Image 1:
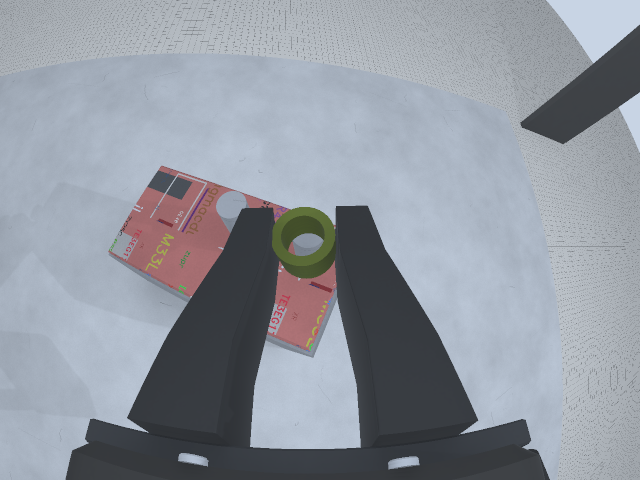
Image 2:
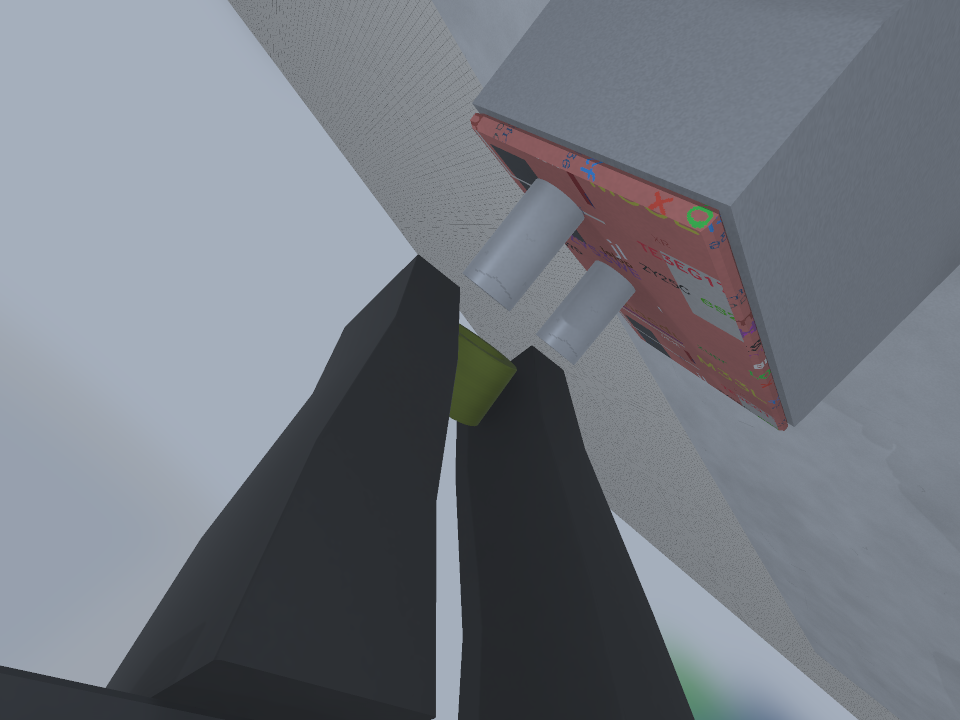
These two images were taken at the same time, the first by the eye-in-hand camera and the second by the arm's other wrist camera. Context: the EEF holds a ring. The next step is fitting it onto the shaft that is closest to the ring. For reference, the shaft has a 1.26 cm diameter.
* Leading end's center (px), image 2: [476, 340]
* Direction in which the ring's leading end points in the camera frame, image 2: [0.57, -0.81, -0.13]
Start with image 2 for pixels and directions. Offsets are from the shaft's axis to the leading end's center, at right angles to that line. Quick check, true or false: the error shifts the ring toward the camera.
True
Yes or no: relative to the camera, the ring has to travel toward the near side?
No
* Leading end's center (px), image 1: [307, 251]
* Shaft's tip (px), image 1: [308, 232]
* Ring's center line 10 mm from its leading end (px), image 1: [303, 239]
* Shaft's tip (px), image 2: [486, 292]
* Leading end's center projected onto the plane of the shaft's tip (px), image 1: [308, 259]
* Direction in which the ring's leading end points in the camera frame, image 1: [0.08, 0.39, 0.92]
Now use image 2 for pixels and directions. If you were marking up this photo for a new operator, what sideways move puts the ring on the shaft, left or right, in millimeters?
Left, 4.4 mm
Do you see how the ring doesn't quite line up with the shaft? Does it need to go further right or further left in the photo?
It needs to go further left.
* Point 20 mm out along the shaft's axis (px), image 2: [426, 367]
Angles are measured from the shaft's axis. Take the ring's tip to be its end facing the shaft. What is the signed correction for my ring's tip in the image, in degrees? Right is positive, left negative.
3.7°
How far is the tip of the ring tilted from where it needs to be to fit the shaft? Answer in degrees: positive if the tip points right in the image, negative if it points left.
-3.7°
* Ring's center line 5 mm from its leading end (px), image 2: [461, 361]
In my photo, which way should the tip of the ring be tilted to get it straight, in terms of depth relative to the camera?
Away from the camera
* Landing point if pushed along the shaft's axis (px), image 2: [504, 305]
